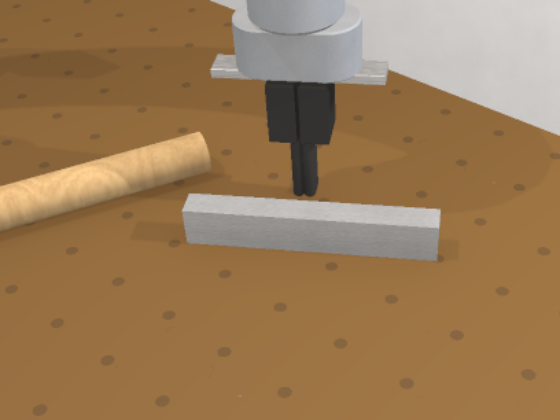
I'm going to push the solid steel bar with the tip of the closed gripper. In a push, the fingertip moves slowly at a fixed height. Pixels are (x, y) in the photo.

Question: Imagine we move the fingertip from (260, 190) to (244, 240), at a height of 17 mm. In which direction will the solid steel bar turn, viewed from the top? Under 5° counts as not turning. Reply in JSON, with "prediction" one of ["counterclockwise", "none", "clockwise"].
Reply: {"prediction": "counterclockwise"}
